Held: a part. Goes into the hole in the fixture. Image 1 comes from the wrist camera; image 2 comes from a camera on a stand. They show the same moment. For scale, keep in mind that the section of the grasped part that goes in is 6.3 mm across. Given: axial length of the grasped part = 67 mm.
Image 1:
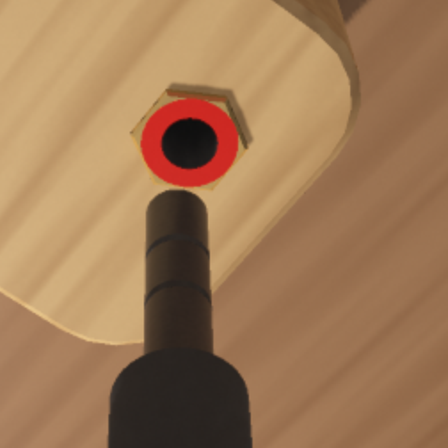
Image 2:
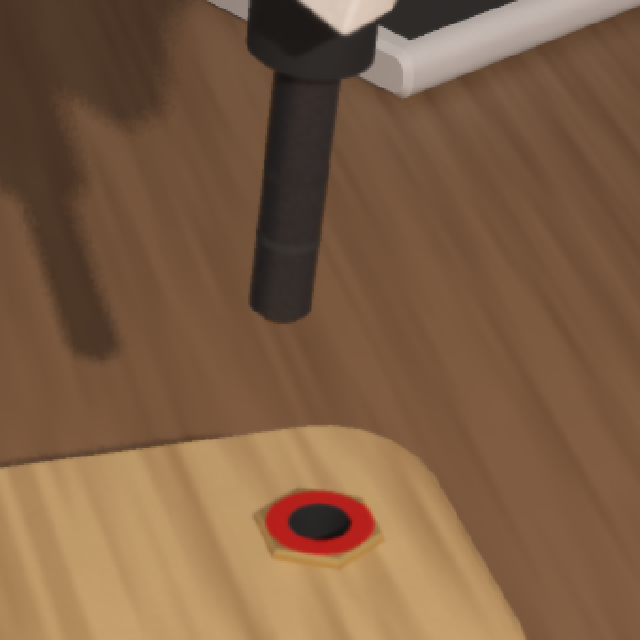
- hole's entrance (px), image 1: [189, 143]
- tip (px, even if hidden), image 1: [176, 209]
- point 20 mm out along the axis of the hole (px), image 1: [192, 224]
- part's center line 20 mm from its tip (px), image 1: [178, 330]
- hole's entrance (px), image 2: [319, 522]
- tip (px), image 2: [279, 311]
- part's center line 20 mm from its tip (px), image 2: [299, 140]
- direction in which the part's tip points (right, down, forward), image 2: [-0.18, 0.76, 0.62]
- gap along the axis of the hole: 25.6 mm
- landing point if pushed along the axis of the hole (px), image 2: [274, 513]
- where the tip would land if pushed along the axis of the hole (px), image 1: [174, 107]
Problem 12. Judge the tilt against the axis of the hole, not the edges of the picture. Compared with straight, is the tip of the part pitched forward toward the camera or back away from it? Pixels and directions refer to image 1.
The tip is pitched forward toward the camera.
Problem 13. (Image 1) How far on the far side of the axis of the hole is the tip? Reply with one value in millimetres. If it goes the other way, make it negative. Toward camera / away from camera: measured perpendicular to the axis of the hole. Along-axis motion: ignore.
-4.8
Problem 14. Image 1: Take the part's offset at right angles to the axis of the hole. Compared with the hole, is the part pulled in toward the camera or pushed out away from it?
Pulled in
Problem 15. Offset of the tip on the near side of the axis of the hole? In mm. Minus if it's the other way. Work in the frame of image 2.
-1.3
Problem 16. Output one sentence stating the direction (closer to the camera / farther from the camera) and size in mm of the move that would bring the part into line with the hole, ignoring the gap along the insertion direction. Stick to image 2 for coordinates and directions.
Move it 1.3 mm closer to the camera.
